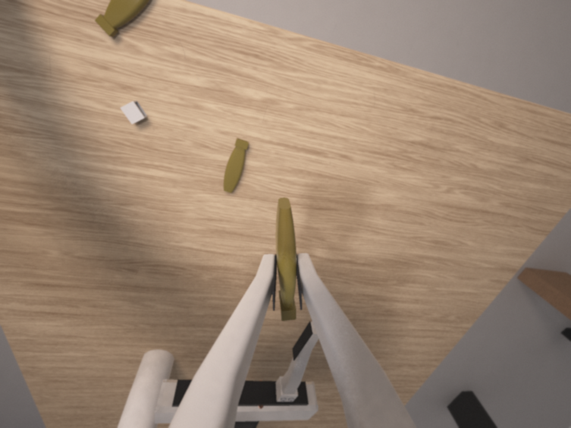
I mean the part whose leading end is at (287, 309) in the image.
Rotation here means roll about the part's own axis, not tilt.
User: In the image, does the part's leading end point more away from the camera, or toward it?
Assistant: away

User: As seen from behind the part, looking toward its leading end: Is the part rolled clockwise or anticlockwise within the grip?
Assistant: anticlockwise

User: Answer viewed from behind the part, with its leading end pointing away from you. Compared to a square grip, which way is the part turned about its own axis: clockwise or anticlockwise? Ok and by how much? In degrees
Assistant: 5.6° anticlockwise
